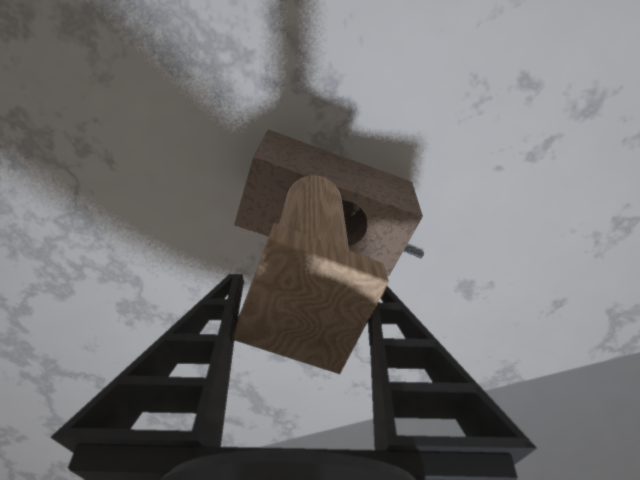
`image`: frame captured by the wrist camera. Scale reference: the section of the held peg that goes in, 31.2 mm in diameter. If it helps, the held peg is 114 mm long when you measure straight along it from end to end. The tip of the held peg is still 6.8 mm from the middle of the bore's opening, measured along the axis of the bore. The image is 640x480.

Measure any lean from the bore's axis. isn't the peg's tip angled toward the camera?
no
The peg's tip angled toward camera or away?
away
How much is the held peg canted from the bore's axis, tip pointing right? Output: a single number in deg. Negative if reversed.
-2.4
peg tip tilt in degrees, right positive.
-2.4
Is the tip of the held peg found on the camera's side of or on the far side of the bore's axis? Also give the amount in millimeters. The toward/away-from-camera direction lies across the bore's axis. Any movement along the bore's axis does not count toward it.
17 mm to the camera's side
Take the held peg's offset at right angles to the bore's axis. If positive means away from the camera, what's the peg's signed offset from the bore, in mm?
-17 mm
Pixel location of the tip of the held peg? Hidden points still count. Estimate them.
[313, 201]
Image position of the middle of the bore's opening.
[340, 224]
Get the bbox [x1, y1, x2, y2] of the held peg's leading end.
[289, 178, 337, 224]
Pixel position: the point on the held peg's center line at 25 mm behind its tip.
[313, 216]
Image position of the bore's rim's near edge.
[342, 200]
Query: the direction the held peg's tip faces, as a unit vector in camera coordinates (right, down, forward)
[0.00, -0.39, 0.92]
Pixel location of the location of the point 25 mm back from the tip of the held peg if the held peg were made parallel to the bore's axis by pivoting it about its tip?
[310, 223]
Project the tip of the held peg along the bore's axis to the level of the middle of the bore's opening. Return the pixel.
[314, 196]
